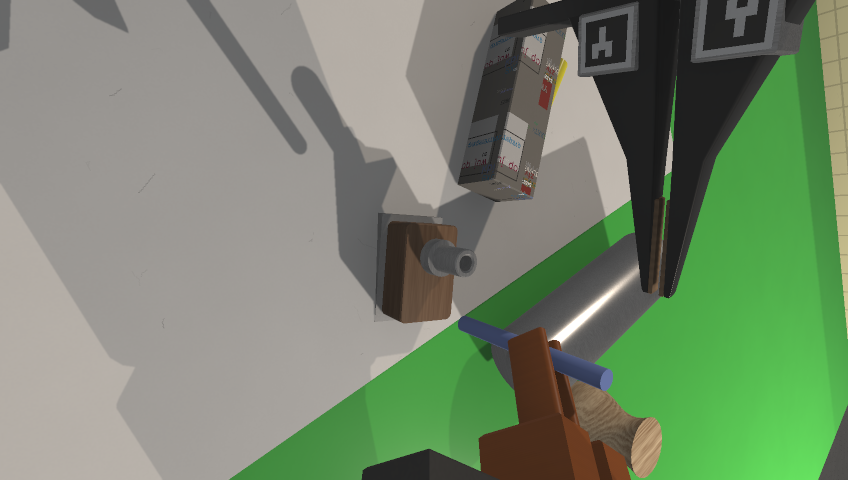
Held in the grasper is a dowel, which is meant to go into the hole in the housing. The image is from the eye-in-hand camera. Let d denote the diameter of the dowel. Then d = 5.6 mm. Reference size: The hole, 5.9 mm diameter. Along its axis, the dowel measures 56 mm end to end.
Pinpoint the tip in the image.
[463, 323]
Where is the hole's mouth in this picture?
[466, 263]
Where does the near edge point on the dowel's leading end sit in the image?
[458, 321]
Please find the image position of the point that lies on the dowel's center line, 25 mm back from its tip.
[515, 343]
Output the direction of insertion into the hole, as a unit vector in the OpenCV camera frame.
[-0.57, -0.10, 0.82]
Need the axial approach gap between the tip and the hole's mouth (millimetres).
2.2
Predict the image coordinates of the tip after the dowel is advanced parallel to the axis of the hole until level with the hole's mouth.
[459, 321]
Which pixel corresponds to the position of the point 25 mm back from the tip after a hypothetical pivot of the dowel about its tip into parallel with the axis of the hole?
[515, 343]
